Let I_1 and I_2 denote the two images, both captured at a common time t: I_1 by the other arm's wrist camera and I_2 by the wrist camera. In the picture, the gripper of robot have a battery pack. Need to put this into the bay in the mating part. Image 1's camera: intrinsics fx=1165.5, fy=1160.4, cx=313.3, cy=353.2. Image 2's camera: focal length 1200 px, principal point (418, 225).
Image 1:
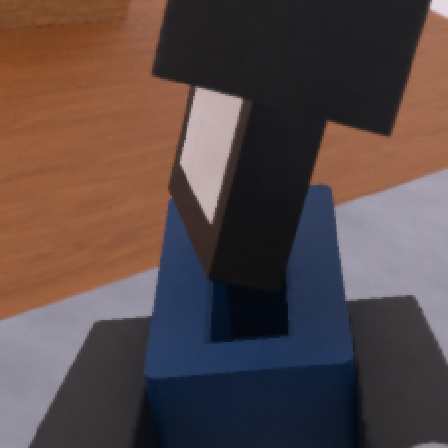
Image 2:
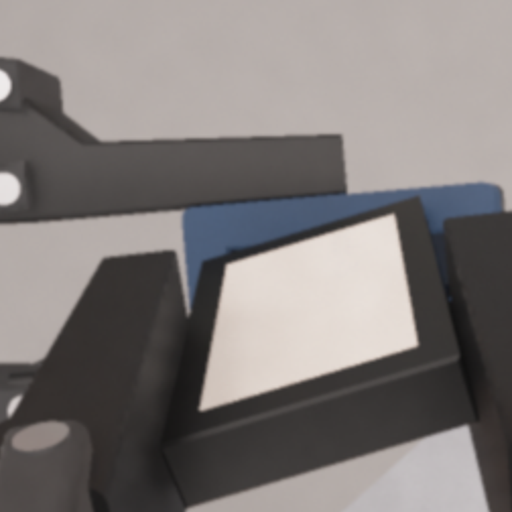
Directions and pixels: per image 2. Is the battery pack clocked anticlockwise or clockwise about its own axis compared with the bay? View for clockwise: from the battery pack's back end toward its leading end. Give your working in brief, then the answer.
Across its leading end, its midline runs from (214, 284) to (424, 220)
Matched to the bay, that would run from (209, 265) to (428, 240)
So it's rolled about 11° anticlockwise
=> anticlockwise

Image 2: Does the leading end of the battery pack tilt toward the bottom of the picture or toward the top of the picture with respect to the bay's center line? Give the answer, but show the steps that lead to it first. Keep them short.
Leading end at (319, 252)
50 mm back along its center line: (320, 431)
If it were straight, that would be at (221, 276)
The difference has a component of 158.2 px toward the bottom of the picture
At about 9.91 px/mm, that's 158.2 / 9.91 = 16.0 mm
Its back end leans asin(16.0 / 50) = 19° that way, so its leading end points toward the top of the picture
=> up

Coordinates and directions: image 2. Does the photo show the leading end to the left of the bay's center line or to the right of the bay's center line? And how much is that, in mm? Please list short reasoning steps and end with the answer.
Leading end at (319, 252), bay at (340, 271)
Gap along the axis ≈ 5.3 mm
Pushed straight in, it lands at (326, 250)
Its miss has a component of 14.3 px to the left
Scale that way ≈ 6.79 px/mm
Offset = 14.3 / 6.79 = 2.1 mm
=> 2.1 mm left

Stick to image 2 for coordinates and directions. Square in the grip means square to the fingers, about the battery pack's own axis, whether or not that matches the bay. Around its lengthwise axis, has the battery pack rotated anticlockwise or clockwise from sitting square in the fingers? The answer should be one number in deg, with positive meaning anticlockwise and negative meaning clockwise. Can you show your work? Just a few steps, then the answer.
Across its leading end, its midline runs from (214, 284) to (424, 220)
Square in the fingers, that would run from (209, 265) to (428, 240)
So it's rolled about 11° anticlockwise
=> 11

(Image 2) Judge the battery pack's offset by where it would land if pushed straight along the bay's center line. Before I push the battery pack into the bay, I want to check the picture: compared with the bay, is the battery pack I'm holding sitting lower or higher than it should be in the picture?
higher

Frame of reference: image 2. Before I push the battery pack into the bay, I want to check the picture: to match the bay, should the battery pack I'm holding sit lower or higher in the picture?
lower

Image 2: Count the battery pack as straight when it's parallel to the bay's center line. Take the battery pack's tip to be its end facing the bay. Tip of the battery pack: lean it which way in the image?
Right

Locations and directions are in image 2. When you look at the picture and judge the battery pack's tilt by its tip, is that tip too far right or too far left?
The tip is too far left.

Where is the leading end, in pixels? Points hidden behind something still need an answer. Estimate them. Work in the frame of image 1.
(217, 238)

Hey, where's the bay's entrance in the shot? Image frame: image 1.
(249, 267)

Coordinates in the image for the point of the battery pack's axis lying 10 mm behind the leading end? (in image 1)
(238, 157)

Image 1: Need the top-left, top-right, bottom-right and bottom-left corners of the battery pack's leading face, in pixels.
(170, 192), (224, 202), (274, 292), (210, 281)

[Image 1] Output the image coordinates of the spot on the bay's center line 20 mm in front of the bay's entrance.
(231, 111)

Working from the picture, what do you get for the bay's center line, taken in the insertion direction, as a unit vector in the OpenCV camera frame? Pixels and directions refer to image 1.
[0.07, 0.84, 0.53]

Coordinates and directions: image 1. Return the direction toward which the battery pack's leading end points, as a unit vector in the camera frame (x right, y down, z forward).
[-0.26, 0.89, 0.36]

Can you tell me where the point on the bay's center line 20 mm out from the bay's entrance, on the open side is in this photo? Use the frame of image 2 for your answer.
(313, 281)

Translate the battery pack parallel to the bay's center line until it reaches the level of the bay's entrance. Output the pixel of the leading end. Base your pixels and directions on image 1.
(222, 277)
